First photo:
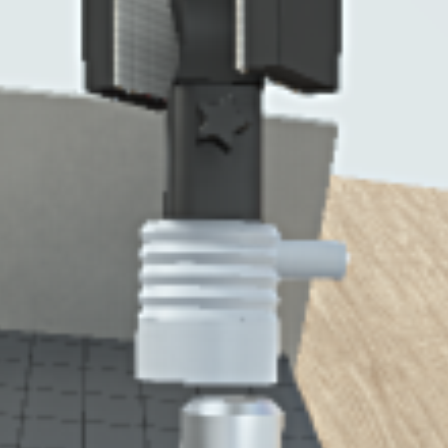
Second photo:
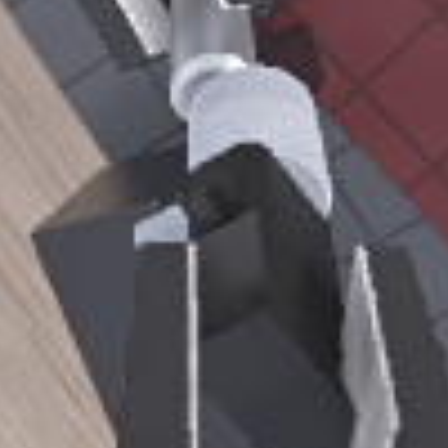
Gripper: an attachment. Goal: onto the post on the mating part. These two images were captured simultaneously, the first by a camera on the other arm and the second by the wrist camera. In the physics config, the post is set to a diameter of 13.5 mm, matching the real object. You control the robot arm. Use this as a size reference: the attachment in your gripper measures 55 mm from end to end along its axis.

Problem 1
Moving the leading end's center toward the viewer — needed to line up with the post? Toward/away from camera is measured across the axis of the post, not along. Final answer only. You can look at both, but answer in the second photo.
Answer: yes
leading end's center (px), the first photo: x=206, y=380
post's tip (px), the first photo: x=231, y=398
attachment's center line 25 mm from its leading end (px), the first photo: x=210, y=198
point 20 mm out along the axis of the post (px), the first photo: x=234, y=247
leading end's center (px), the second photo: x=251, y=119
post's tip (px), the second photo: x=215, y=98
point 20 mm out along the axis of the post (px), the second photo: x=219, y=176
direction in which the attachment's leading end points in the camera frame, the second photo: [0.03, -0.54, 0.84]
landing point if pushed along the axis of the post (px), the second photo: x=250, y=112
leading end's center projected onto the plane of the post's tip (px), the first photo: x=206, y=395
